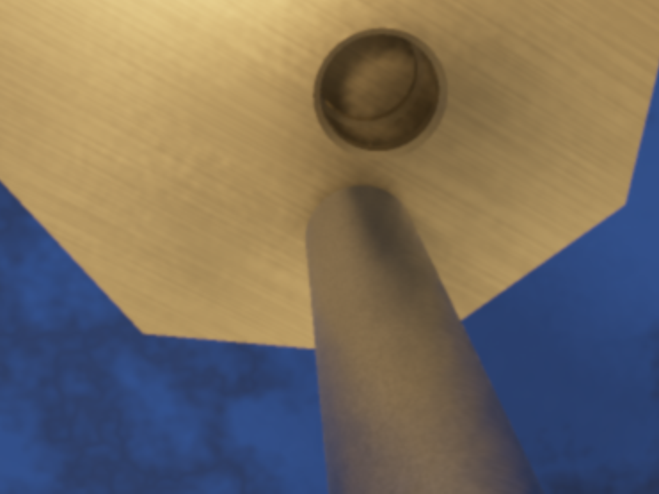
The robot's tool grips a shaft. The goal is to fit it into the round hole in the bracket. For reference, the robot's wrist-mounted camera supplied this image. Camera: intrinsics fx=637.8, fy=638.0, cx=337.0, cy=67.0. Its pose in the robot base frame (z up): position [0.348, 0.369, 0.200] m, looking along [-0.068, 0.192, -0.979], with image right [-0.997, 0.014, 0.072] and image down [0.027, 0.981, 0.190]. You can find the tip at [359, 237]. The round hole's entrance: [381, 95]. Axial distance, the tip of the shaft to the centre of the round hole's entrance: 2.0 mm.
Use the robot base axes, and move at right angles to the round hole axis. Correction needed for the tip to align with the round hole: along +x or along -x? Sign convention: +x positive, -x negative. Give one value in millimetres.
-5.5
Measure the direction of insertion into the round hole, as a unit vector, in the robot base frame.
[0.00, 0.00, -1.00]
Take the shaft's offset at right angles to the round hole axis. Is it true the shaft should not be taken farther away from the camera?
Yes
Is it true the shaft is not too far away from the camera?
No
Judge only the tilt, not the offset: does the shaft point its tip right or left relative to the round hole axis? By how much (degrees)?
left, 1°
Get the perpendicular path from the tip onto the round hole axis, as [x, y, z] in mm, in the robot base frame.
[-5.5, -34.6, 0.0]
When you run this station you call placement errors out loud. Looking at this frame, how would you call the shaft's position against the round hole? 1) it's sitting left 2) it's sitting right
1
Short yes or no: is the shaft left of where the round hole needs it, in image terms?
Yes
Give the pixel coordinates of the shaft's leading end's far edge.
[376, 283]
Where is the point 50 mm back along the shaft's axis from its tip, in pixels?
[397, 373]
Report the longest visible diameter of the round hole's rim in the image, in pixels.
122 px
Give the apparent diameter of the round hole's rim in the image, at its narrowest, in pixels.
117 px
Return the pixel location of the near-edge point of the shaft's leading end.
[342, 189]
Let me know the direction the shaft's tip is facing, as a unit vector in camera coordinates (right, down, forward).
[-0.09, -0.19, 0.98]
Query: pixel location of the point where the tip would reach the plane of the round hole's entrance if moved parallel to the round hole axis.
[358, 233]
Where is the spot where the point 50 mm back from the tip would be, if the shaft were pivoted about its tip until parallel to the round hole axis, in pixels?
[391, 373]
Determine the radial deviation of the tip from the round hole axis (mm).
35.1 mm
